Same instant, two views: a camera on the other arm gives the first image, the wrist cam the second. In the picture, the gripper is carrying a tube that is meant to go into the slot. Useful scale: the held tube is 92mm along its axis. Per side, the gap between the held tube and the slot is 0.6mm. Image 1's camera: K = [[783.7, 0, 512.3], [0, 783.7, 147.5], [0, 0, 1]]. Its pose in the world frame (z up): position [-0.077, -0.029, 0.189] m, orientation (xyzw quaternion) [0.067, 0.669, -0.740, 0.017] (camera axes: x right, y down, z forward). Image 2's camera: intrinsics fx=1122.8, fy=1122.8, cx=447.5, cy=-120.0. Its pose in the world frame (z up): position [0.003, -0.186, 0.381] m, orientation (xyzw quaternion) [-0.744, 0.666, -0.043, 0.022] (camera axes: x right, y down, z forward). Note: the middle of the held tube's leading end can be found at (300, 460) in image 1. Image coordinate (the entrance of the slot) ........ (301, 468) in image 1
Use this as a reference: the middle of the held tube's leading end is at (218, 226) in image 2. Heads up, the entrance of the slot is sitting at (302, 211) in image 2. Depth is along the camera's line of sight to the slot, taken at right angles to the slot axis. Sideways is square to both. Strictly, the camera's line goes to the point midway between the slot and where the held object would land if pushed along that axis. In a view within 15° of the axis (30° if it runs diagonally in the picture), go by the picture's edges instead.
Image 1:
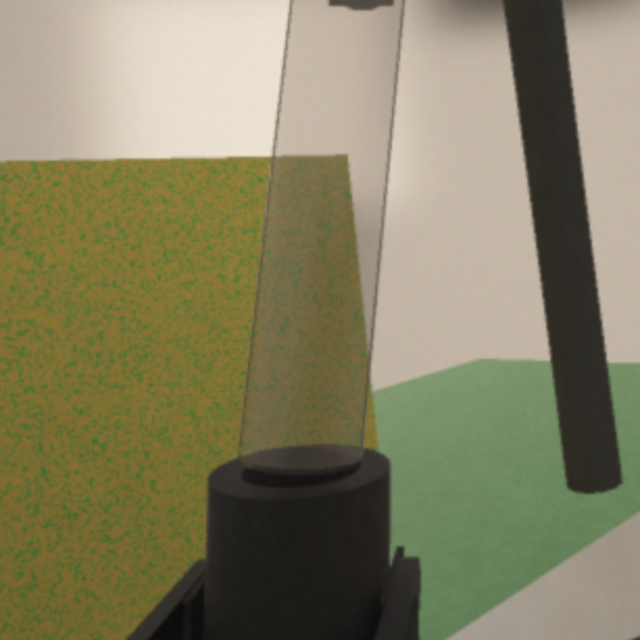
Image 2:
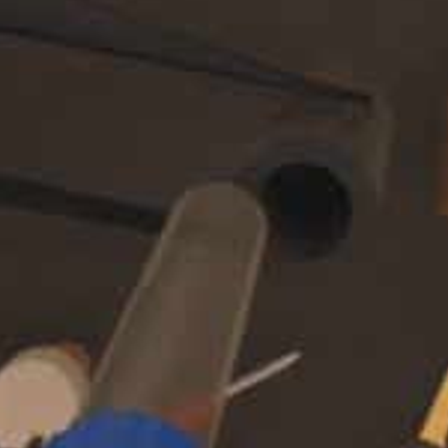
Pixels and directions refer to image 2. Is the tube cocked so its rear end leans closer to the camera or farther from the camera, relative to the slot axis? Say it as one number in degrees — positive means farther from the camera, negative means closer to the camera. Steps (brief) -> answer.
If it were straight, the tube would be seen about 21° from end-on
It's seen about 24° from end-on
Its rear end leans 24 - 21 = 3° farther from the camera, so its leading end points closer to the camera
So: 3

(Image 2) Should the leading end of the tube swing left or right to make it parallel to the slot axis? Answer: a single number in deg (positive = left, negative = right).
-4

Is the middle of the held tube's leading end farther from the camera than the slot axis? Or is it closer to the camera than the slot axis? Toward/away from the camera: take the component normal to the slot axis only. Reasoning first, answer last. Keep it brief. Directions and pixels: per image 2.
Image 2: leading end at (218, 226), slot at (302, 211)
Image 1: leading end at (300, 460), slot at (301, 468)
Let g be the gap along the axis, d the offset away from image 2's camera, and s the offset to the right in image 2
s ≈ -13.6 mm
In image 2 it looks 7.7 mm out along the axis: 0.32 g + 0.94 d + 0.09 s = 7.7
In image 1 it looks 1.3 mm out along the axis: 0.96 g - 0.14 d + 0.24 s = 1.3
Solving: g = 5.8 mm, d = 7.5 mm
So: farther
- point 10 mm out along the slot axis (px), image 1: (302, 408)
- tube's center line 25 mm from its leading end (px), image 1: (317, 294)
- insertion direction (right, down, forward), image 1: [0.01, 1.00, -0.10]
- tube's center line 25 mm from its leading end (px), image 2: (196, 287)
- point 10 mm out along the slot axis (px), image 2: (296, 228)
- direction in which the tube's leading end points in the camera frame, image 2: [-0.05, -0.11, 0.99]
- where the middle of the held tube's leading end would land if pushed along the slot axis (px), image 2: (224, 216)
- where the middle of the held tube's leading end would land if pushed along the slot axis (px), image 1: (299, 499)
